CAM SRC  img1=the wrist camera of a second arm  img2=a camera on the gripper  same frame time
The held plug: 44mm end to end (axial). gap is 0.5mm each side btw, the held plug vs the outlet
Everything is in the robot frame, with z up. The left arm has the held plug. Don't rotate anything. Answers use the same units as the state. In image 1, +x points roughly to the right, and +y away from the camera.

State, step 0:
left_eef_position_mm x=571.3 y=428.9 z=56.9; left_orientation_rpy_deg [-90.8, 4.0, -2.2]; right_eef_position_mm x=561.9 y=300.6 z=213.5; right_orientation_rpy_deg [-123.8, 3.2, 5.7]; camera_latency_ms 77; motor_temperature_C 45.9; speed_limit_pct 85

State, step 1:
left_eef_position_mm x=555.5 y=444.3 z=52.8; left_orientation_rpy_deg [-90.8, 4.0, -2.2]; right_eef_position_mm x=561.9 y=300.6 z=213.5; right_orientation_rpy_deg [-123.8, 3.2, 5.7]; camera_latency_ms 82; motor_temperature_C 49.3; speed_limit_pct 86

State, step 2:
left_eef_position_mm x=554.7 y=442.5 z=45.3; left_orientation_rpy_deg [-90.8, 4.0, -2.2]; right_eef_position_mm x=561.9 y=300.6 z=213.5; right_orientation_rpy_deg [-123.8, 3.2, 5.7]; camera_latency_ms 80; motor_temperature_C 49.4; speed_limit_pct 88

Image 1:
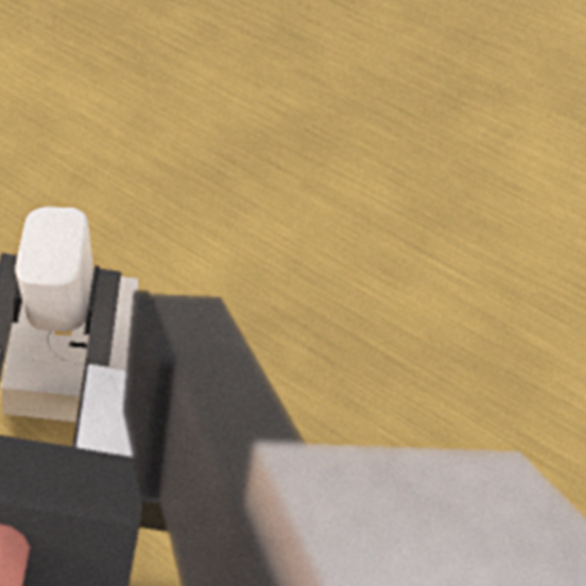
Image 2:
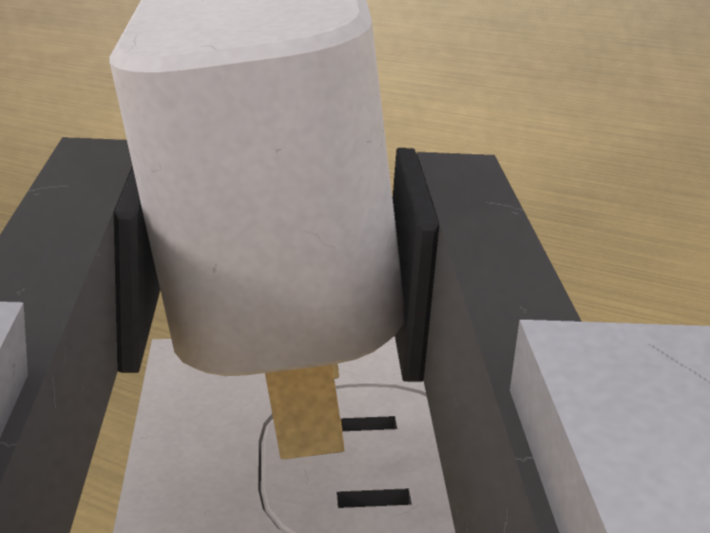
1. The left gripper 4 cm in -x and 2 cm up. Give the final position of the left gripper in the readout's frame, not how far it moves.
x=514.7 y=442.5 z=65.3
